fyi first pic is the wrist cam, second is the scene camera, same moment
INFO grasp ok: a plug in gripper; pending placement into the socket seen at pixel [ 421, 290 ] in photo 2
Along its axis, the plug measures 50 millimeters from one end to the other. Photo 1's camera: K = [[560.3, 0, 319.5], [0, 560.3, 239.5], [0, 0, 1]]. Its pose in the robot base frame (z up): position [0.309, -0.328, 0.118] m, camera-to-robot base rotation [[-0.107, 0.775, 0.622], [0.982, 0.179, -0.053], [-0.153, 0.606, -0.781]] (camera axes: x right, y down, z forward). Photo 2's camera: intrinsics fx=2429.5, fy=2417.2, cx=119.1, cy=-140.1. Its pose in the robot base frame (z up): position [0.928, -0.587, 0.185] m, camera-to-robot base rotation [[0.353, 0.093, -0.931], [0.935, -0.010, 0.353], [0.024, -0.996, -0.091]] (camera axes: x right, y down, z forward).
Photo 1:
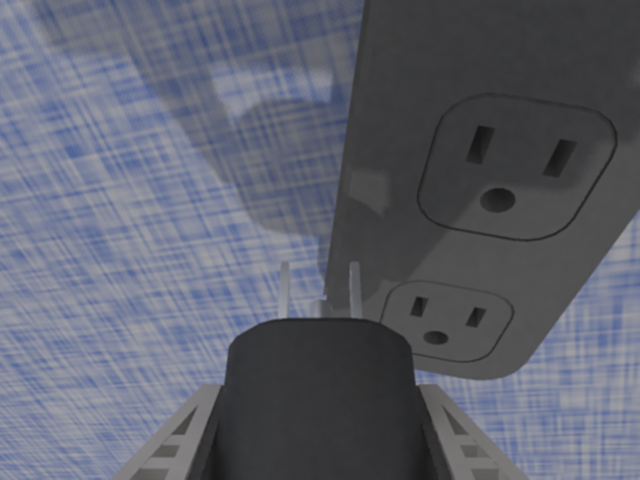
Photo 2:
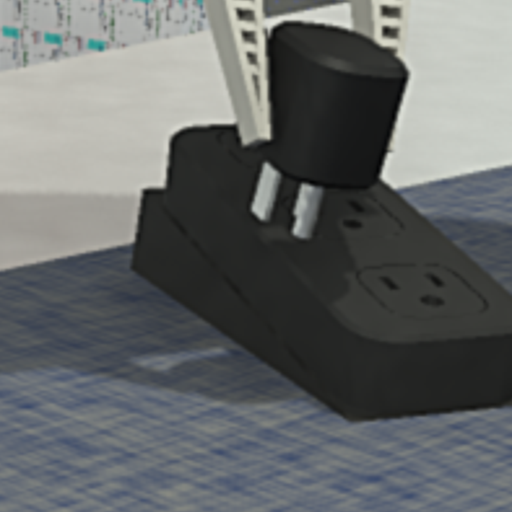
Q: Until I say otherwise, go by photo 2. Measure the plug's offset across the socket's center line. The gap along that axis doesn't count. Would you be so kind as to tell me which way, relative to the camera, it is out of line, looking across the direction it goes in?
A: Away from the camera
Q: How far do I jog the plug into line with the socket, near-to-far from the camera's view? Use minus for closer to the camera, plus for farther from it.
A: -4 mm
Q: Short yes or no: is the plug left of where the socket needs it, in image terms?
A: Yes
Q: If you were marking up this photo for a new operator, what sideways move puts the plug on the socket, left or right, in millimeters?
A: Right, 34 mm
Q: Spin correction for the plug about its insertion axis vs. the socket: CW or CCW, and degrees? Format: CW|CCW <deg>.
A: CW 4
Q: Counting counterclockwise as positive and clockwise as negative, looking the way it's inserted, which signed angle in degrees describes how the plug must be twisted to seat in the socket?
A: -4°
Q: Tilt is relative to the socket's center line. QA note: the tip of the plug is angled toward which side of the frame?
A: Left
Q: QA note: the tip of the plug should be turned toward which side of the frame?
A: Right
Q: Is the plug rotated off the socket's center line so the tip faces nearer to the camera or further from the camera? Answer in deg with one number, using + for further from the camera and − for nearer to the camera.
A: -5
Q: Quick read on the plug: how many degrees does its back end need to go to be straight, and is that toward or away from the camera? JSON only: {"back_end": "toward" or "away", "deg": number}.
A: {"back_end": "toward", "deg": 5}
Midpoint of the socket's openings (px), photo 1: [441, 324]
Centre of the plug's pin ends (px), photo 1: [319, 287]
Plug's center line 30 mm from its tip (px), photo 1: [319, 440]
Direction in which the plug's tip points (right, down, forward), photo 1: [0.00, -0.75, 0.66]
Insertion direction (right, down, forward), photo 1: [0.17, -0.74, 0.65]
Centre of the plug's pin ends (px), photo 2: [290, 226]
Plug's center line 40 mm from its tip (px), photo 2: [332, 79]
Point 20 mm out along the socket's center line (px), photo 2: [431, 216]
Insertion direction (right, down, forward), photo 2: [-0.09, 0.96, 0.26]
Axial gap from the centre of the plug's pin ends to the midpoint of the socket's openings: 10 mm
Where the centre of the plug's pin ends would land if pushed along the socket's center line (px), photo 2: [286, 264]
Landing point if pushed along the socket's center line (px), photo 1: [328, 247]
